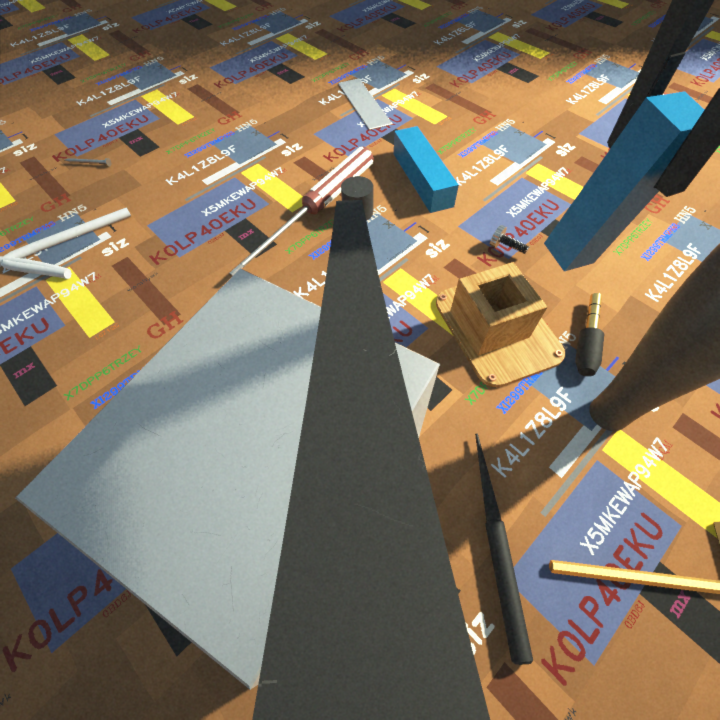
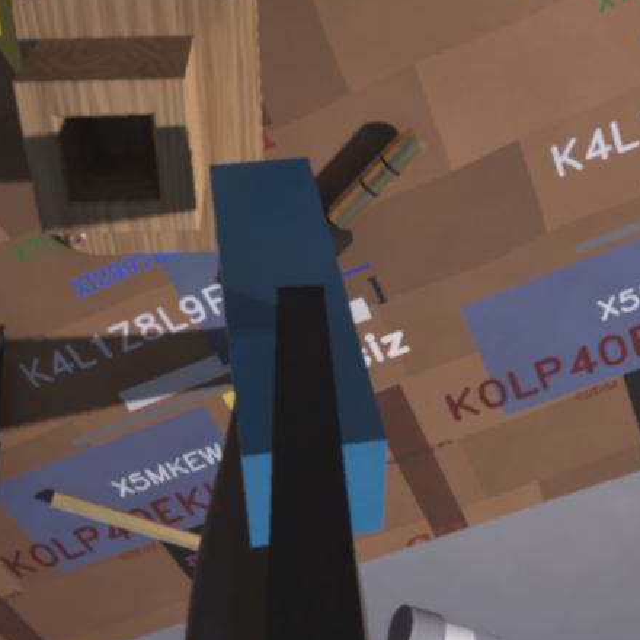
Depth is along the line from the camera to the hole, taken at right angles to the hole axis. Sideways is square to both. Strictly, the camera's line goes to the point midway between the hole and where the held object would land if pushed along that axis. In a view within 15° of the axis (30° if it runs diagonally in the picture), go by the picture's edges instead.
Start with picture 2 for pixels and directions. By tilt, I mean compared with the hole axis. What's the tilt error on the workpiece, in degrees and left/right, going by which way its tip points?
7° left
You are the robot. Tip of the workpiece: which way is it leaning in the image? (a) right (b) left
b
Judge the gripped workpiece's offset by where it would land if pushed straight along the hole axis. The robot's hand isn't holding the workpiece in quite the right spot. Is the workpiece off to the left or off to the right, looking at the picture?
It's off to the right.
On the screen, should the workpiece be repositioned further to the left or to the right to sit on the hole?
It should be repositioned further to the left.
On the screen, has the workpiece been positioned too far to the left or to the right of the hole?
It has been positioned too far to the right.
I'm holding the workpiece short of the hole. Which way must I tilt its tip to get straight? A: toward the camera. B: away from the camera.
B
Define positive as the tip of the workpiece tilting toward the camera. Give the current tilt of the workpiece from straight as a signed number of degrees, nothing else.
4
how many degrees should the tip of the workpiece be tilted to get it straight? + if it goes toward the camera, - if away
-4°
